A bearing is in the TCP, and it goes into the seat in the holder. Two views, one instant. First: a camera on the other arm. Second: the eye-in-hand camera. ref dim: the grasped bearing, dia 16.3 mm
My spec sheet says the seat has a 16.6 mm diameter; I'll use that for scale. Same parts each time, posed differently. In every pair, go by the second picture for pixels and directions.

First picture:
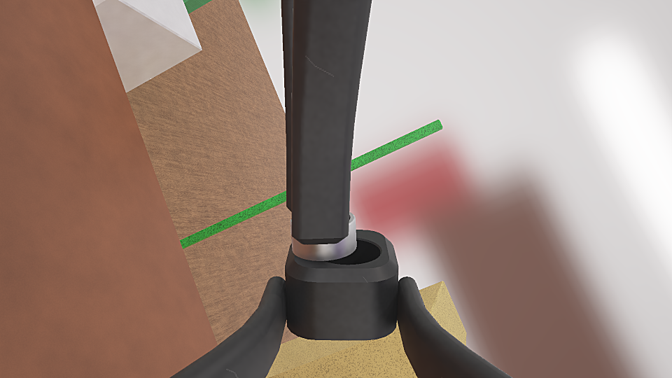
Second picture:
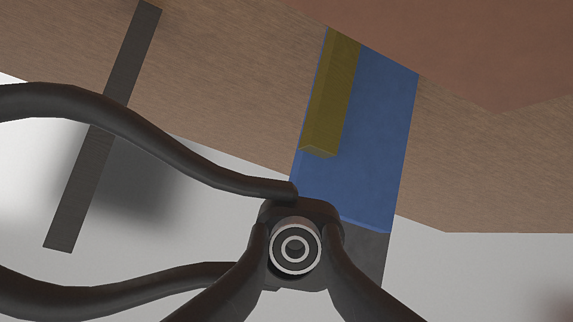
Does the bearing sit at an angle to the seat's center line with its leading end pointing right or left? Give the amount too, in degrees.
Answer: Right, 0.2°
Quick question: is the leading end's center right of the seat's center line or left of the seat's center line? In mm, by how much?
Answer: Right, 1 mm
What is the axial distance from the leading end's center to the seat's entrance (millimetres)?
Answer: 1 mm

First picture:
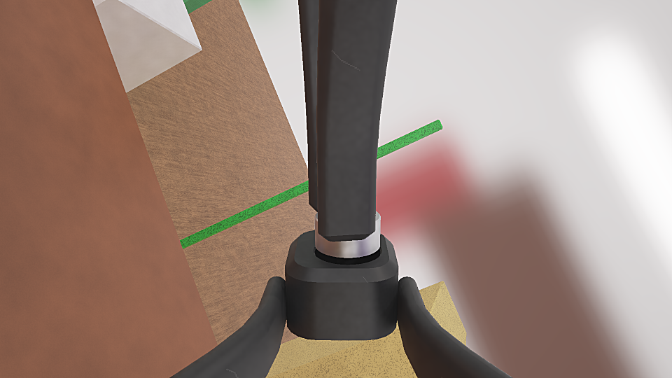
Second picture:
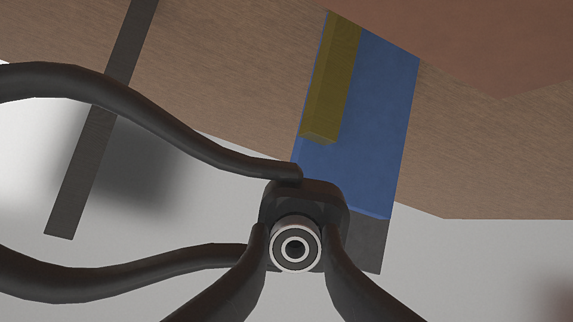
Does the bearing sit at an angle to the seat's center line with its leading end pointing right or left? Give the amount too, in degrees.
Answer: 0.0°
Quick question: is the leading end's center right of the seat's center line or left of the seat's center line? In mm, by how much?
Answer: 0 mm
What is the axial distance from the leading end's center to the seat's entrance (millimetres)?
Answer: 2 mm

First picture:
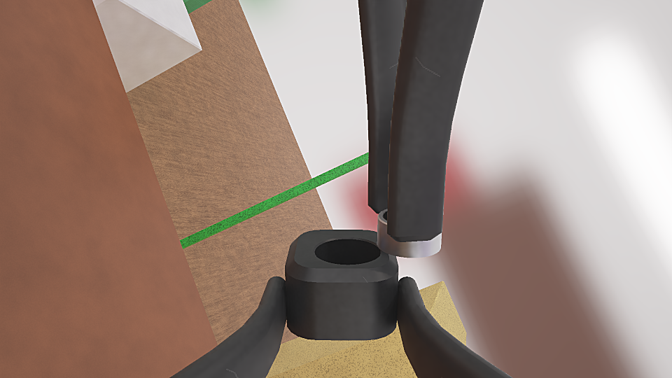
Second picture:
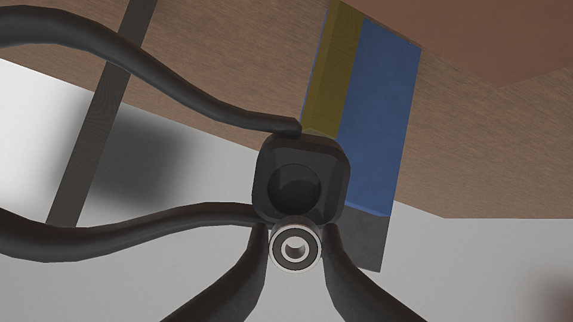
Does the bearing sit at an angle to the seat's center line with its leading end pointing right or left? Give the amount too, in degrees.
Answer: Right, 0.2°
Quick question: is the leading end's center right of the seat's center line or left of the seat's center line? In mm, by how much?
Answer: Right, 1 mm
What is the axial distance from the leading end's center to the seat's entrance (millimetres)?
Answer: 0 mm

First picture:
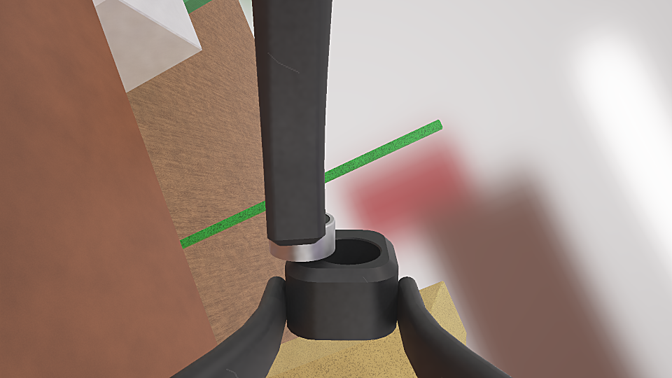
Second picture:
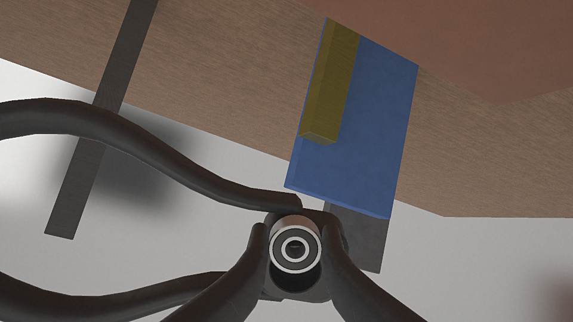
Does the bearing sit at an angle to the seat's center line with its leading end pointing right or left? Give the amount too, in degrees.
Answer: Left, 1.3°
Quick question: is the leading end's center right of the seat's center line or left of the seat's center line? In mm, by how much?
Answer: 0 mm
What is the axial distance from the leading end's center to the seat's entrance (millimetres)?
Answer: 1 mm

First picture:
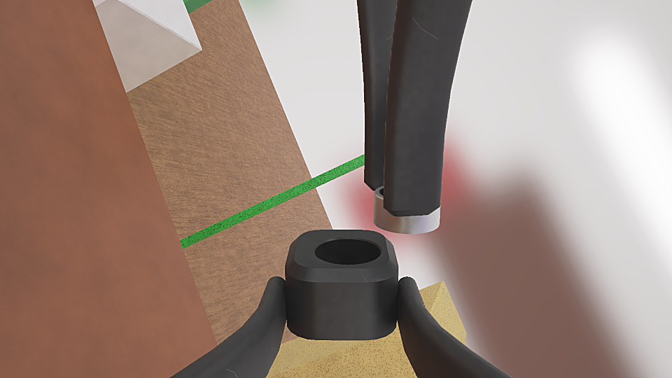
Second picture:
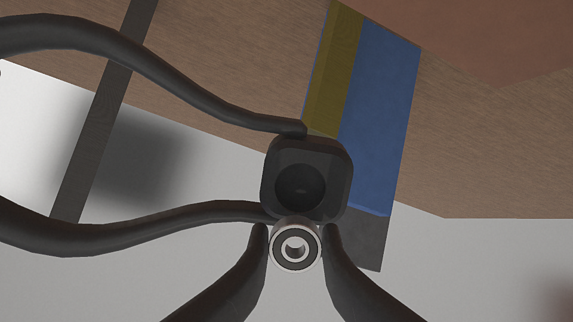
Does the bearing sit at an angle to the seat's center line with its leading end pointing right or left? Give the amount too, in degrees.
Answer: 0.0°
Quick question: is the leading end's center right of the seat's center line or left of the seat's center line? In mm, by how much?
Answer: Left, 2 mm
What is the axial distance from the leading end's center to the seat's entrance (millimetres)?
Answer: 7 mm
